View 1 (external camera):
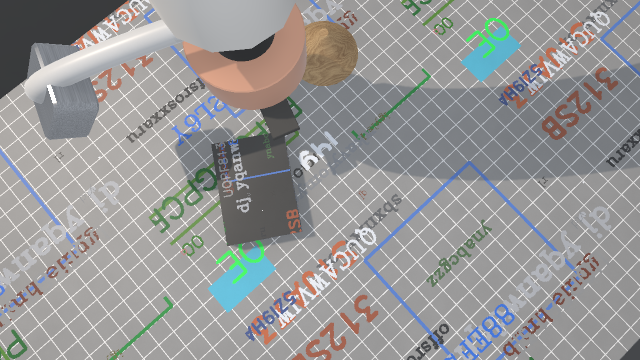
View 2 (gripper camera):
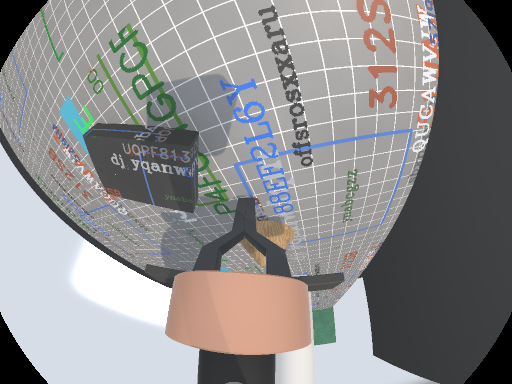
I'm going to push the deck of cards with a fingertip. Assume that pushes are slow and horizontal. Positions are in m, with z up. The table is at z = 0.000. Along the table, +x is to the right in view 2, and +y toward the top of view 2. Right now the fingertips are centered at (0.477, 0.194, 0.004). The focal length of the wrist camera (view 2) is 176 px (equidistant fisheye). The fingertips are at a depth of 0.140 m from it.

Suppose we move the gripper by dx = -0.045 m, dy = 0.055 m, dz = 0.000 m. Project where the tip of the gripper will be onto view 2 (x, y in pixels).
(172, 143)

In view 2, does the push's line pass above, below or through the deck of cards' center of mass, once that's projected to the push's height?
Above it

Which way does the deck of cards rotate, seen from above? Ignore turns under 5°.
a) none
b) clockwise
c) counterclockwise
c
